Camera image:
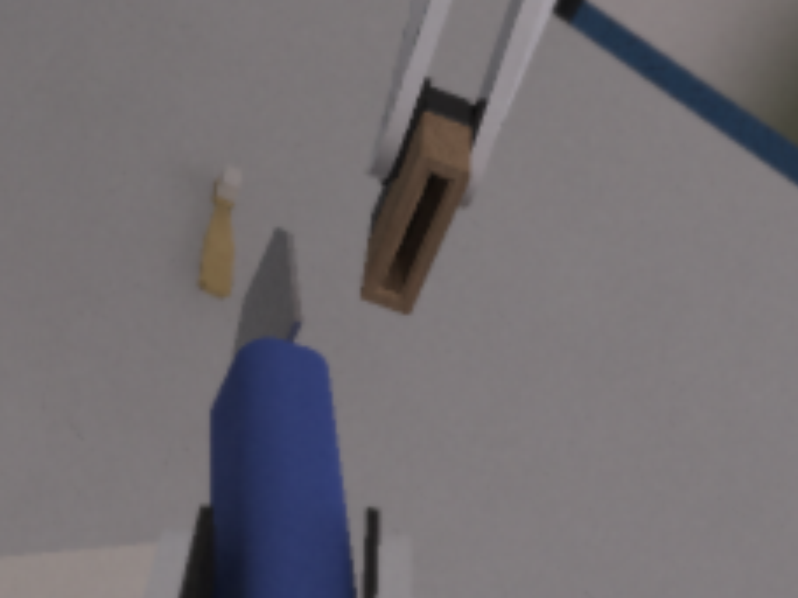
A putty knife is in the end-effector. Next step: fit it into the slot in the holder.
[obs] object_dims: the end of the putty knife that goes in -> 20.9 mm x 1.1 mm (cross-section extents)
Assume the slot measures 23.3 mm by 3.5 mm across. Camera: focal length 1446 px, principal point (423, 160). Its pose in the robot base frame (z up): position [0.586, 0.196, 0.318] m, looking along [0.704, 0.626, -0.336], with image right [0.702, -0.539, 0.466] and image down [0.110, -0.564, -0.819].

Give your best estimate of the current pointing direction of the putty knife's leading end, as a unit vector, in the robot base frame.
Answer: [0.48, 0.88, 0.02]
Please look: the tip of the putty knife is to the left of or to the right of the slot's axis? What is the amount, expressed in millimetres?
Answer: 22.9 mm left
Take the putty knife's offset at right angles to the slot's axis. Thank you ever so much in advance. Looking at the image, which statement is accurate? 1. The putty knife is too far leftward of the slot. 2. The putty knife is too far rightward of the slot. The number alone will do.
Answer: 1
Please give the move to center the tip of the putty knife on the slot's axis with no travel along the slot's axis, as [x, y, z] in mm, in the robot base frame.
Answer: [18.6, -14.7, 1.0]
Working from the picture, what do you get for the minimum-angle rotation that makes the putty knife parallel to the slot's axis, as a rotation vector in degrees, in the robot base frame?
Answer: [1, -1, -10]
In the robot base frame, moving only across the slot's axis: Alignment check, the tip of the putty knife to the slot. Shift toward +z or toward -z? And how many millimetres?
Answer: 1.0 mm +z
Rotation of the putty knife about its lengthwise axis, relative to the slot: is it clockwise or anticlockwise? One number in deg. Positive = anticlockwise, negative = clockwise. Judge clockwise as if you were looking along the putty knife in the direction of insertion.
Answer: -3
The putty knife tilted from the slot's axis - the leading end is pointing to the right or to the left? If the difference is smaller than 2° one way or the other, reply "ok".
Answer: Left
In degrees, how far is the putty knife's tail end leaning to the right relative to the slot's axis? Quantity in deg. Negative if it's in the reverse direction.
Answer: +10
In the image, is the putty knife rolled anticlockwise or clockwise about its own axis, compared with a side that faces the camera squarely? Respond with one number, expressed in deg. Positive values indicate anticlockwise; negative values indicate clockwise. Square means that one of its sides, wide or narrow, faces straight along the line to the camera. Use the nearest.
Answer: -24
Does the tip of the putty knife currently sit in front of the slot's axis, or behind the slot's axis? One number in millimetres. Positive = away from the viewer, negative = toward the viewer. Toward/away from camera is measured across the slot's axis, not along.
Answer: -6.2
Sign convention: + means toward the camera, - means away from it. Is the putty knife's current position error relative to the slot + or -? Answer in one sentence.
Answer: The error is +.
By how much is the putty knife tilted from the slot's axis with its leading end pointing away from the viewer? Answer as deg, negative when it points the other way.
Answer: -2
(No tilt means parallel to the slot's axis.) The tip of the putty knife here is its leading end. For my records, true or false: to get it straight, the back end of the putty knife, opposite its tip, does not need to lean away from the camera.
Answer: True
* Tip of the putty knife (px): (261, 264)
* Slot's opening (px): (414, 237)
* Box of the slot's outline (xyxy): [380, 175, 449, 296]
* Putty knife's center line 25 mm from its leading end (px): (267, 362)
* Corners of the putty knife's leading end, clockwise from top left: (275, 227), (279, 228), (246, 300), (243, 299)
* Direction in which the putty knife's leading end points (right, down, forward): [-0.13, -0.45, 0.88]
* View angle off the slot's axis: 27°
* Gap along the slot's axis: 29.2 mm
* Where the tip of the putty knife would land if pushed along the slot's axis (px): (284, 180)
